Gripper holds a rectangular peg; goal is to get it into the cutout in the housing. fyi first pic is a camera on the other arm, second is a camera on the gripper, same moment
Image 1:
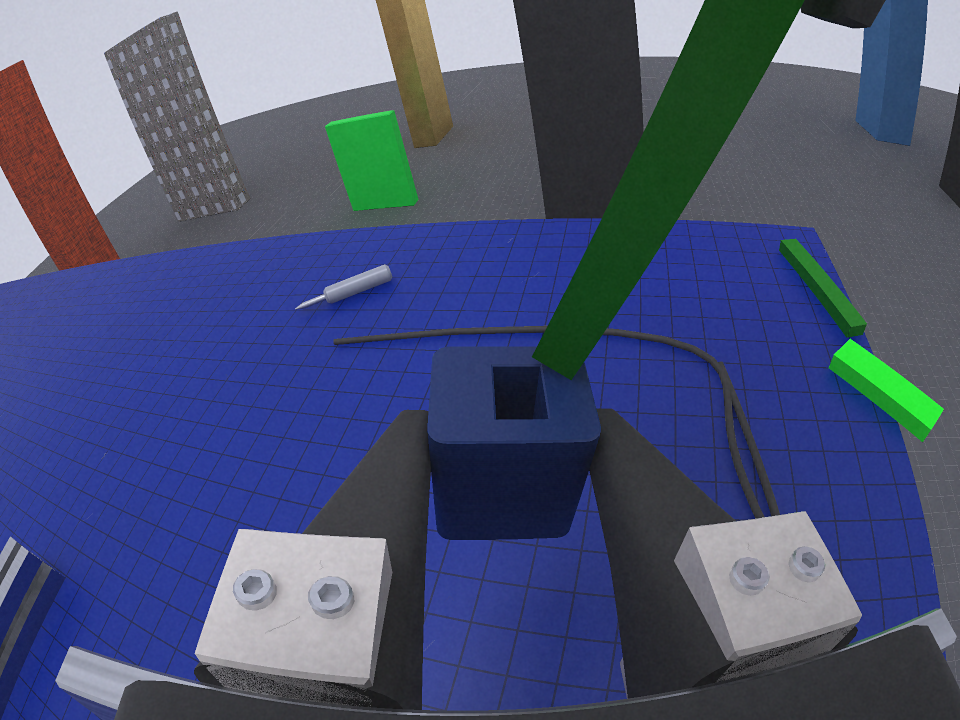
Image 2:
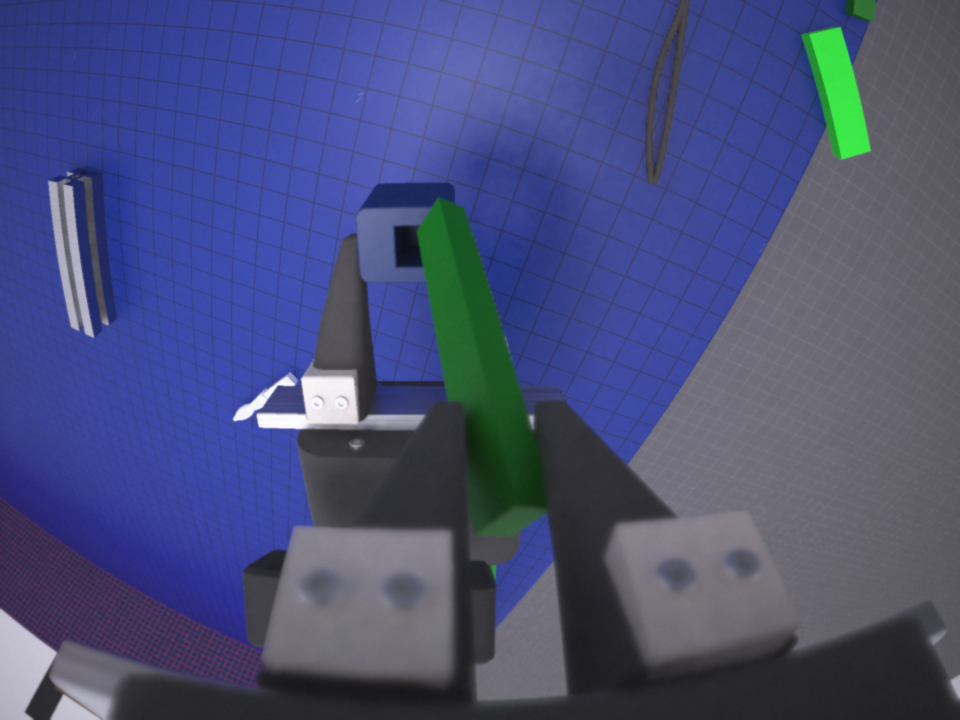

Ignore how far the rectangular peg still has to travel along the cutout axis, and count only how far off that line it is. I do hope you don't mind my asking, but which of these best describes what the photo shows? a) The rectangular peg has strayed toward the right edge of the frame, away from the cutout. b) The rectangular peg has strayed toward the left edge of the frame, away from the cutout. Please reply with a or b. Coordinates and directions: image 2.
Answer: a
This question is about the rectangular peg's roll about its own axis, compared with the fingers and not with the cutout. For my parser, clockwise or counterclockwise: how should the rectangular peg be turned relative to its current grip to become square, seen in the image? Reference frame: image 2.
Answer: counterclockwise
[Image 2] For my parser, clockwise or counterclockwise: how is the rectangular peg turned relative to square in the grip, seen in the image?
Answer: clockwise
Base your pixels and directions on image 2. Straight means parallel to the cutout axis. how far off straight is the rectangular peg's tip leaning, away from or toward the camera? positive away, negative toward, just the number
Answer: -15.2°
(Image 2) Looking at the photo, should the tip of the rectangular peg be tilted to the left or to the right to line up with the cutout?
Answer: To the right.
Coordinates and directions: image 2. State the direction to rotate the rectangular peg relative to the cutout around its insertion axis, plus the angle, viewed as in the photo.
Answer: counterclockwise, 29.2°
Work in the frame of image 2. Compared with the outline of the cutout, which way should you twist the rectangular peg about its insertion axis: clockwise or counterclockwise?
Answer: Twist it counterclockwise.
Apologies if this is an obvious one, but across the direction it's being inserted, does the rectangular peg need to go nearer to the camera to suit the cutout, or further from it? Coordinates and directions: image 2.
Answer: further
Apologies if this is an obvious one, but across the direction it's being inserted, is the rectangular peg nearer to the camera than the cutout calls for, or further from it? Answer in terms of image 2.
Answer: nearer
